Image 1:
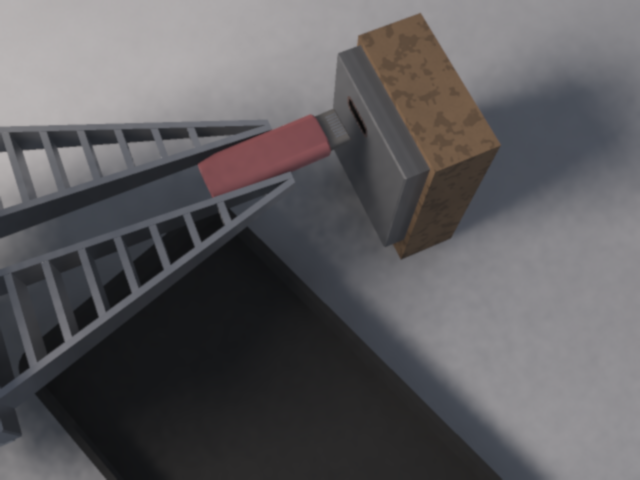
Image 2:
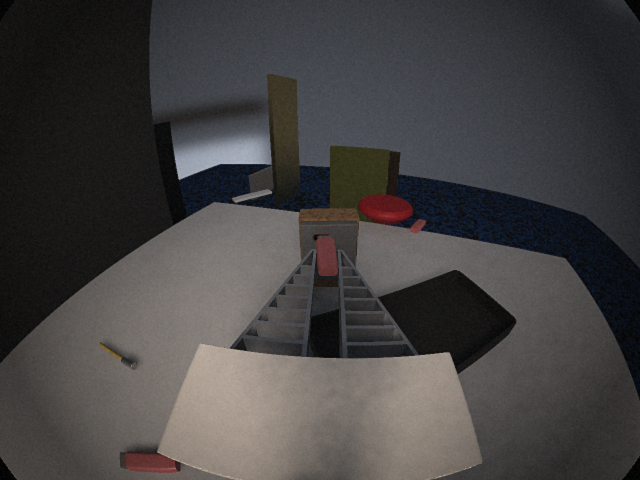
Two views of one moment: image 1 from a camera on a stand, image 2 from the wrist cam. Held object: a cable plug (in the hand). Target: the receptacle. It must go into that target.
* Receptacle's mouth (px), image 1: (357, 116)
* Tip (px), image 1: (341, 125)
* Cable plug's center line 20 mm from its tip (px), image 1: (283, 150)
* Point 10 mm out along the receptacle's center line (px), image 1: (329, 127)
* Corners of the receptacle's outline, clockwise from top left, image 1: (349, 97), (366, 128), (365, 136), (348, 104)
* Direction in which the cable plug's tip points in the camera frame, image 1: [0.89, -0.40, 0.19]
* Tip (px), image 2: (324, 237)
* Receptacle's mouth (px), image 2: (321, 237)
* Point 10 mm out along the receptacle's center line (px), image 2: (321, 243)
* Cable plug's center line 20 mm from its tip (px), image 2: (326, 250)
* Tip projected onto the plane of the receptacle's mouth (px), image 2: (324, 233)
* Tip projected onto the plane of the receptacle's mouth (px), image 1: (362, 117)
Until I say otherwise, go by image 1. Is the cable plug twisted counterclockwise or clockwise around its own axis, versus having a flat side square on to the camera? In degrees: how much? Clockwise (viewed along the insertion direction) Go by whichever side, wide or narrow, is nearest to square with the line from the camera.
24 degrees counterclockwise
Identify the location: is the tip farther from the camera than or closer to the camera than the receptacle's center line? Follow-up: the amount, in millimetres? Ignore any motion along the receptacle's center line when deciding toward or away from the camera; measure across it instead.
5 mm closer
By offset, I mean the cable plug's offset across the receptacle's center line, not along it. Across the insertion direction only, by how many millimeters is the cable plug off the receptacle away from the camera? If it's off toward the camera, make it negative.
-5 mm
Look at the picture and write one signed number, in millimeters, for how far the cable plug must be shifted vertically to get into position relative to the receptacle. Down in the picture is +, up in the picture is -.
-1 mm
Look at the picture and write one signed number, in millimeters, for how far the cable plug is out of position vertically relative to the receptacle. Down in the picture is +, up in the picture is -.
+1 mm
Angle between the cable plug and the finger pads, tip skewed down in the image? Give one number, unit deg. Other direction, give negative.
-4
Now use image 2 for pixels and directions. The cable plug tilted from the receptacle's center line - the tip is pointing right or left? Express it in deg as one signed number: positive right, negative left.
-2
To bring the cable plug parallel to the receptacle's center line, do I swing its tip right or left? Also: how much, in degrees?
2 degrees right
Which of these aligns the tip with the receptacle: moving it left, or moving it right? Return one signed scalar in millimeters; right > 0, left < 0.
-3
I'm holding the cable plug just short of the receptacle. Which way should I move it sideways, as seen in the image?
Left.
